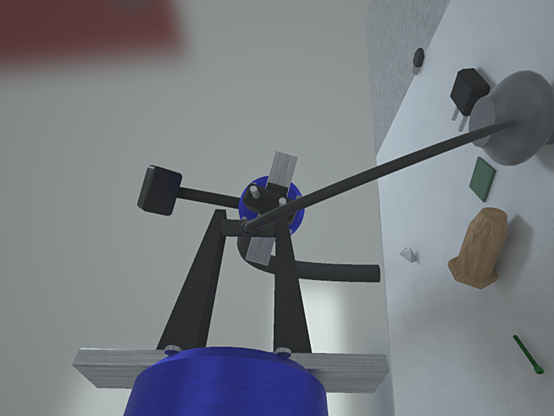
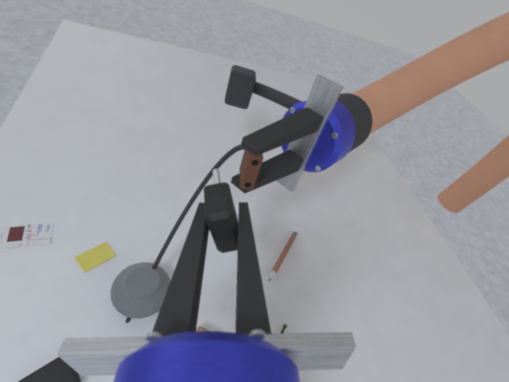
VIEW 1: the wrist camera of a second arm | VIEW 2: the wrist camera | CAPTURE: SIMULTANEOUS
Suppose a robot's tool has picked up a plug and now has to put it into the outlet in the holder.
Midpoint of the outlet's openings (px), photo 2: (251, 174)
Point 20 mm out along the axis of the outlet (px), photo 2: (253, 194)
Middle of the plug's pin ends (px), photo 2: (218, 181)
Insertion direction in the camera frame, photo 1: [0.01, -0.06, -1.00]
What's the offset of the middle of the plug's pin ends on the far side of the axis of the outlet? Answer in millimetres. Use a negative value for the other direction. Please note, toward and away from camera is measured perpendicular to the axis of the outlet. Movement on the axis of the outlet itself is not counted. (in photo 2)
3.6
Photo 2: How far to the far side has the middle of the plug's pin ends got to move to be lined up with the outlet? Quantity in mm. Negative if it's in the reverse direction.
-3.6
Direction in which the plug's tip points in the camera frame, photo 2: [-0.17, -0.71, 0.68]
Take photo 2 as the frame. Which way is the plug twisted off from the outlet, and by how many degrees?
Counterclockwise, 22°
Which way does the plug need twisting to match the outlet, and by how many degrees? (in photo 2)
Clockwise, 22°
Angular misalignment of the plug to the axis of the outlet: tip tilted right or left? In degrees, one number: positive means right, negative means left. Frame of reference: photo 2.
-5
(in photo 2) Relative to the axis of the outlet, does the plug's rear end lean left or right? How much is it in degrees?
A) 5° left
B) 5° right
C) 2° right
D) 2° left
B
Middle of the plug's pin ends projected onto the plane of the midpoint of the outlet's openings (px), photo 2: (219, 179)
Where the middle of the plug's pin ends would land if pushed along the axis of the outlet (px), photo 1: (267, 194)
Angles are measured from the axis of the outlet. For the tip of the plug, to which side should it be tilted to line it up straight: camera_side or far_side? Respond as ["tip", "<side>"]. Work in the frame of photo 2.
["tip", "far_side"]
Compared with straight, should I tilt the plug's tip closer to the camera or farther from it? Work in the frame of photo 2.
Farther from the camera.
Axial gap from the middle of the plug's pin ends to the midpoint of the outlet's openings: 2.3 mm
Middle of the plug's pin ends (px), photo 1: (267, 194)
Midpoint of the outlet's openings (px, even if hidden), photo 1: (252, 228)
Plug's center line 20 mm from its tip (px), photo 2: (221, 203)
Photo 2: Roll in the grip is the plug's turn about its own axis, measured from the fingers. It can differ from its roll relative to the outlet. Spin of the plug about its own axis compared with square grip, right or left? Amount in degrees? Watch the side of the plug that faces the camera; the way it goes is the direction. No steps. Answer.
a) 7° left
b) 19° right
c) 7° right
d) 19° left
a
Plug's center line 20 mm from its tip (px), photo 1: (269, 201)
